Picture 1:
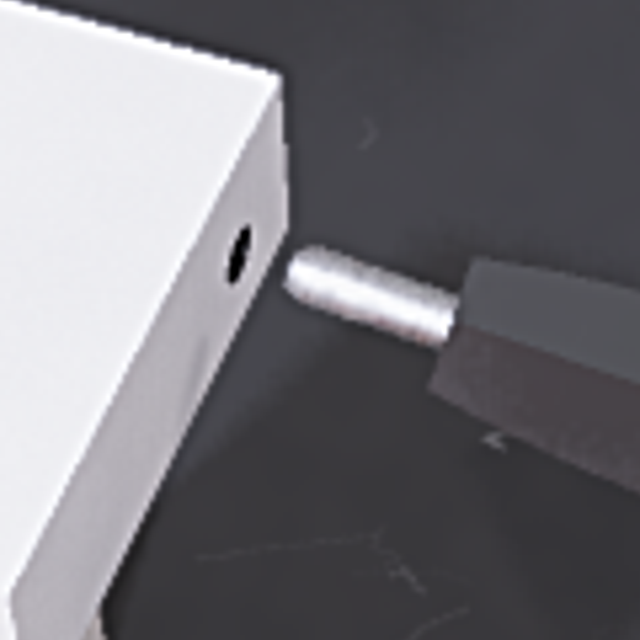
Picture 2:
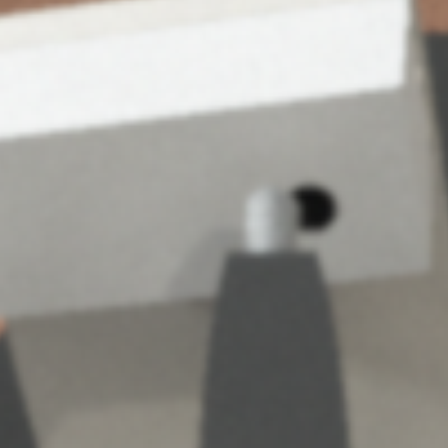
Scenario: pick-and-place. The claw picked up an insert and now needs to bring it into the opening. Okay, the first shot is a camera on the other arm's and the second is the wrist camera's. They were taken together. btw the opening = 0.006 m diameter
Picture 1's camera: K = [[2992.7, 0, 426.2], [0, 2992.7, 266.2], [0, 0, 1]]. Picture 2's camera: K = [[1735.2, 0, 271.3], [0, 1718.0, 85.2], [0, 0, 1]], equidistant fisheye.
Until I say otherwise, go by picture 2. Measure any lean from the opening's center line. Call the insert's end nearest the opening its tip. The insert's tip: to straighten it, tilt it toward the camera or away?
Away, by 8.9°.
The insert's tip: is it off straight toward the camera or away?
Toward, by 8.9°.
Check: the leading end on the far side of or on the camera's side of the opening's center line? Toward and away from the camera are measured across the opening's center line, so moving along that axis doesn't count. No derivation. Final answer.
camera's side
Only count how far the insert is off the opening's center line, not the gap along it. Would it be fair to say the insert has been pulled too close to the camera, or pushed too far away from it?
pulled
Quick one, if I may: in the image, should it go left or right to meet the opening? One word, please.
right
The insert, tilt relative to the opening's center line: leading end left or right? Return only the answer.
left
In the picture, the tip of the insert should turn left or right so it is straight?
right
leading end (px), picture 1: (291, 268)
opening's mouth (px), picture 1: (239, 255)
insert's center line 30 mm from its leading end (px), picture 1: (604, 377)
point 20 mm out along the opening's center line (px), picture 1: (441, 314)
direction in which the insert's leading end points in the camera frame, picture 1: [-0.94, -0.33, 0.02]
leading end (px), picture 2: (271, 200)
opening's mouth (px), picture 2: (310, 208)
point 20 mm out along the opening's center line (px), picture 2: (295, 296)
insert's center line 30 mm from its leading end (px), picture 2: (273, 393)
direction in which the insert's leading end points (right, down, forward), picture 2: [-0.01, -0.52, 0.86]
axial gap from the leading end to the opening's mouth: 6.6 mm
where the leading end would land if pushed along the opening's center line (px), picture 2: (277, 174)
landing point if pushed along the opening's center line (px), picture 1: (225, 248)
